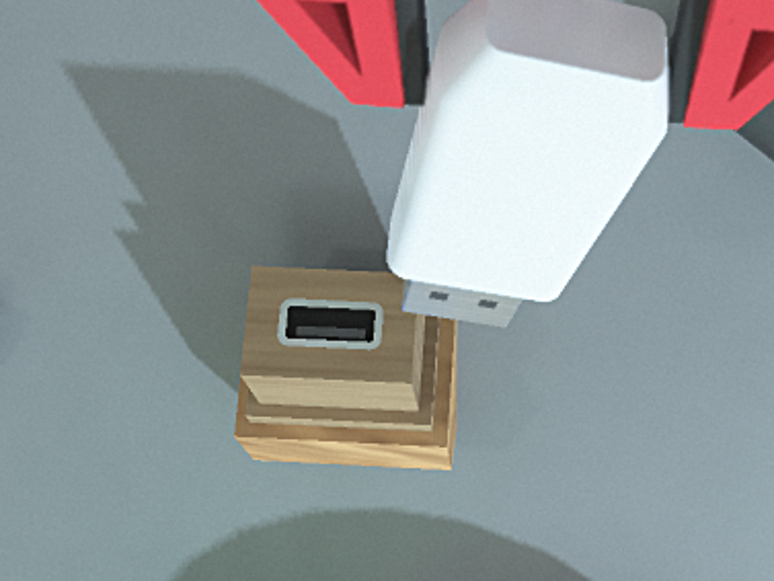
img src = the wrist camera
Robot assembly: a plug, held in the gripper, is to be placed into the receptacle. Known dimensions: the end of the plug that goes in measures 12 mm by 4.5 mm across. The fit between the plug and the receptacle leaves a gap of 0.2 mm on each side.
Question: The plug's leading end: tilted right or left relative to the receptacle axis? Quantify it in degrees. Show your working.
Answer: Leading end at (455, 301)
30 mm back along its center line: (517, 164)
If it were straight, that would be at (439, 163)
The difference has a component of 74.8 px right
At about 11.58 px/mm, that's 74.8 / 11.58 = 6.5 mm
Its back end leans asin(6.5 / 30) = 13° that way, so its leading end points left
Answer: 13° left
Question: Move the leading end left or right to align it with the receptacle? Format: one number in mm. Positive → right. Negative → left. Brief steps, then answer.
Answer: Leading end at (455, 301), receptacle at (330, 324)
Gap along the axis ≈ 30.2 mm
Pushed straight in, it lands at (465, 387)
Its miss has a component of 113.2 px right
Scale that way ≈ 7.21 px/mm
Offset = 113.2 / 7.21 = 15.7 mm
Answer: -15.7
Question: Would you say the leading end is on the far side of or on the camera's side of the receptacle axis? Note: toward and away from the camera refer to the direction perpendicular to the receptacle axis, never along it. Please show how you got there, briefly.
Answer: Leading end at (455, 301), receptacle at (330, 324)
Gap along the axis ≈ 30.2 mm
Pushed straight in, it lands at (465, 387)
Its miss has a component of 96.4 px towards the camera
Scale that way ≈ 6.82 px/mm
Offset = 96.4 / 6.82 = 14.1 mm
Answer: Camera's side
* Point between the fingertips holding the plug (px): (545, 97)
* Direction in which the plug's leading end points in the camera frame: [-0.22, 0.21, 0.95]
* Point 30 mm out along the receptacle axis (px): (290, 225)
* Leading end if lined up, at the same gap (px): (289, 224)
